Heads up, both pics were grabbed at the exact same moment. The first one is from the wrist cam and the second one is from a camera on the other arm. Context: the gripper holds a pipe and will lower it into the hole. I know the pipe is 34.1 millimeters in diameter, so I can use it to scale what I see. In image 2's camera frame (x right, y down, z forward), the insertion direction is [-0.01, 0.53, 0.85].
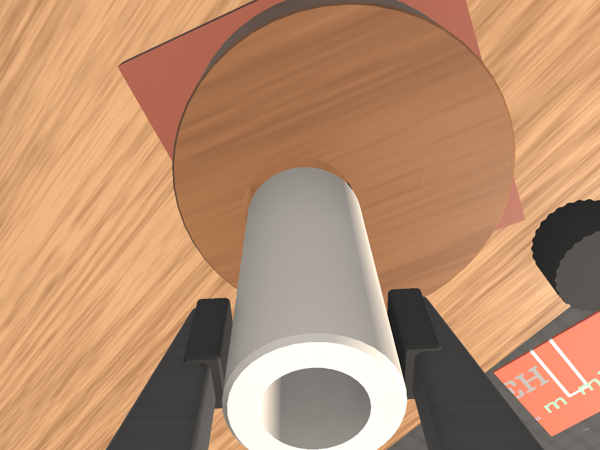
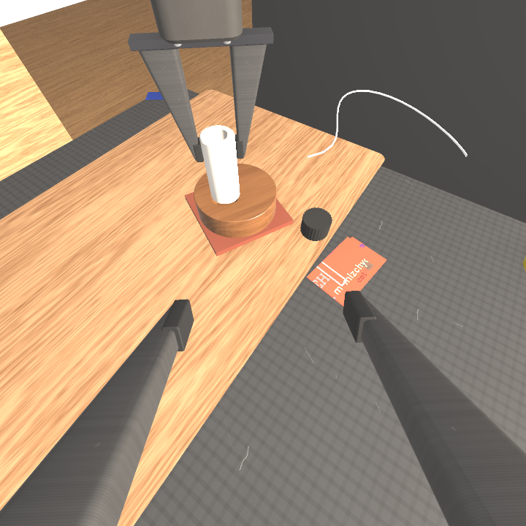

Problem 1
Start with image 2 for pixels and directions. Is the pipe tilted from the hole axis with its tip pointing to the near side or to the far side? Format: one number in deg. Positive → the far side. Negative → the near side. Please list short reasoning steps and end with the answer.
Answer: Tip at (225, 193)
50 mm back along its center line: (220, 157)
If it were straight, that would be at (220, 157)
The difference has a component of 0.1 px to the near side
At about 0.62 px/mm, that's 0.1 / 0.62 = 0.2 mm
Its tail end leans asin(0.2 / 50) = 0° that way
Final answer: 0

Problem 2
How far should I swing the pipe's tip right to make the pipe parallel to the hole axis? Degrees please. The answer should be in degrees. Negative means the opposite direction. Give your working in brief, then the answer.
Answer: Tip at (225, 193)
50 mm back along its center line: (220, 157)
If it were straight, that would be at (220, 157)
The difference has a component of 0.1 px right
At about 0.97 px/mm, that's 0.1 / 0.97 = 0.1 mm
Its tail end leans asin(0.1 / 50) = 0° that way
Final answer: 0

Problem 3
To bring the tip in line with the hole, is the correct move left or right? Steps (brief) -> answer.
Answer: Tip at (225, 193), hole at (224, 195)
Gap along the axis ≈ 4.4 mm
Pushed straight in, it lands at (226, 196)
Its miss has a component of 1.0 px right
Scale that way ≈ 0.83 px/mm
Offset = 1.0 / 0.83 = 1.2 mm
Final answer: Left

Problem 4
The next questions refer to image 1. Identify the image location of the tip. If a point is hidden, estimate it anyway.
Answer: (304, 219)

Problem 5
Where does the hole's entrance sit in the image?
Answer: (299, 209)

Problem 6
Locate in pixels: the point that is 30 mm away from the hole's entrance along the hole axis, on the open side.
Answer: (301, 261)

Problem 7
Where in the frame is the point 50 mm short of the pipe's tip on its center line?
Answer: (310, 324)

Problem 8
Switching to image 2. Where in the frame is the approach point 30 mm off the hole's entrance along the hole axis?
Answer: (221, 175)

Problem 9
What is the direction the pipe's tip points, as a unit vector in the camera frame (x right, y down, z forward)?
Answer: [-0.01, 0.52, 0.85]

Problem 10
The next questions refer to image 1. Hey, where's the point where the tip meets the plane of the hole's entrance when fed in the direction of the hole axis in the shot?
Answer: (304, 213)
